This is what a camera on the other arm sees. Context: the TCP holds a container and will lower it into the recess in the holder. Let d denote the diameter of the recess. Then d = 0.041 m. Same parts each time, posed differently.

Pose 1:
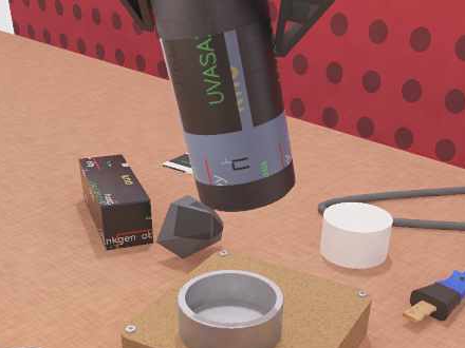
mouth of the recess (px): (230, 296)
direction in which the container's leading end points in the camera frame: [0.17, 0.82, 0.55]

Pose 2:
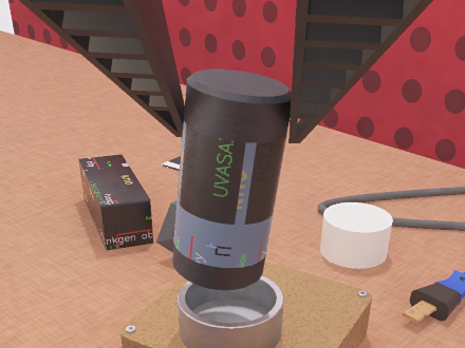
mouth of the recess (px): (230, 296)
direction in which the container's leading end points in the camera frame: [-0.15, 0.83, 0.54]

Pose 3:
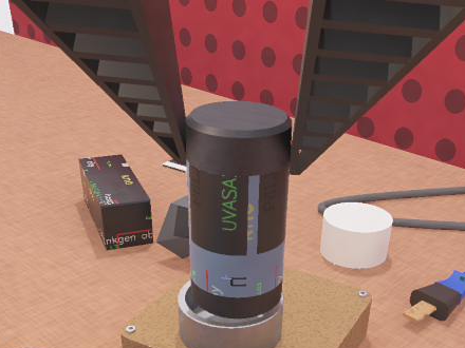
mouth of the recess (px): (230, 296)
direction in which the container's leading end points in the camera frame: [-0.03, 0.82, 0.57]

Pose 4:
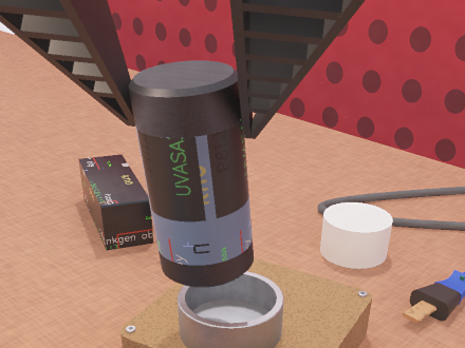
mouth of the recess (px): (230, 296)
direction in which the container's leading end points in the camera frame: [0.06, 0.80, 0.59]

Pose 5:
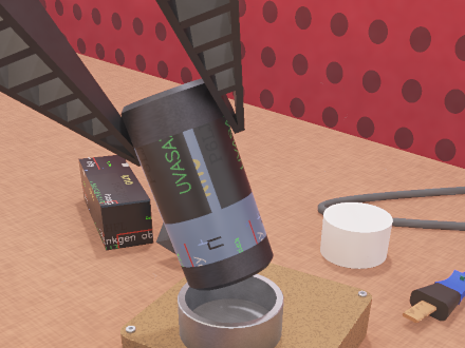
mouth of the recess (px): (230, 296)
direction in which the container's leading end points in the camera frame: [0.32, 0.89, 0.33]

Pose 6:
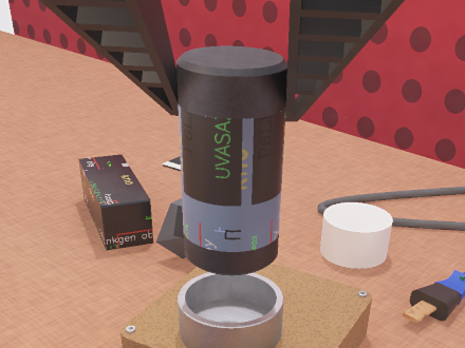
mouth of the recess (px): (230, 296)
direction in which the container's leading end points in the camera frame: [-0.03, 0.82, 0.57]

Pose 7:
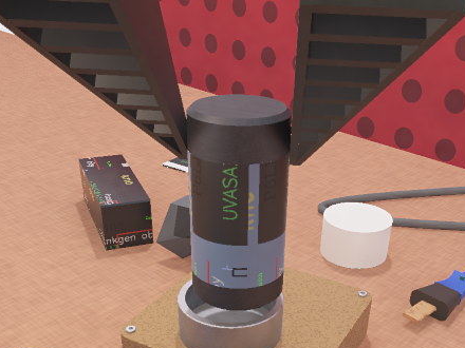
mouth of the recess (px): (230, 296)
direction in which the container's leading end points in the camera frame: [-0.03, 0.84, 0.54]

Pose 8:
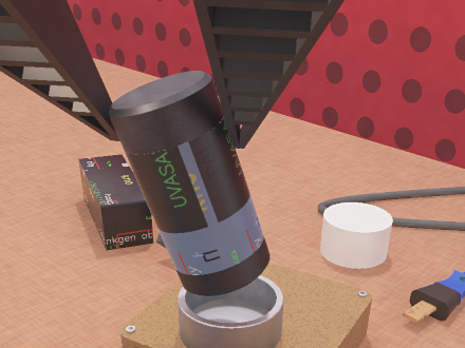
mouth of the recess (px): (230, 296)
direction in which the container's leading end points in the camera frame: [0.28, 0.79, 0.54]
